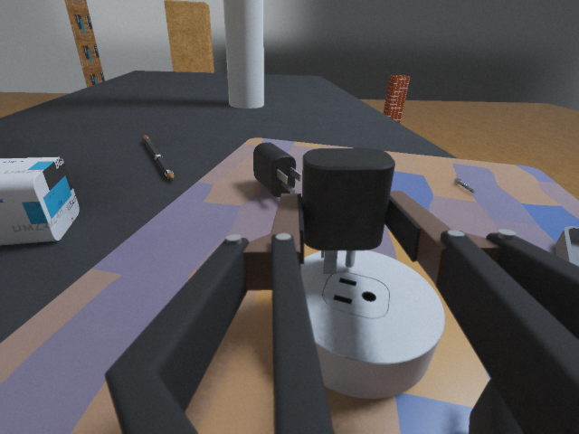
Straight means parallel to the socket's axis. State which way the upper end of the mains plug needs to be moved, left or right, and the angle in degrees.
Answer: Right, 2.3 degrees
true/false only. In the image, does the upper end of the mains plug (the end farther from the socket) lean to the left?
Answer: true
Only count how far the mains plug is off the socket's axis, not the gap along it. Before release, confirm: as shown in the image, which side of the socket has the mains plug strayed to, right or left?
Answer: Left
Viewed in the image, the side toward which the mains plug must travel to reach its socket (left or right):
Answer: Right
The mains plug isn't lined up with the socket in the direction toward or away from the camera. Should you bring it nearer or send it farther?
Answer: Nearer
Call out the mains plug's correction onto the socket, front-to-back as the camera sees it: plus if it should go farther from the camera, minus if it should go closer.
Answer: -15.7 mm
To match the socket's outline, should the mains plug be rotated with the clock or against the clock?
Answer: with
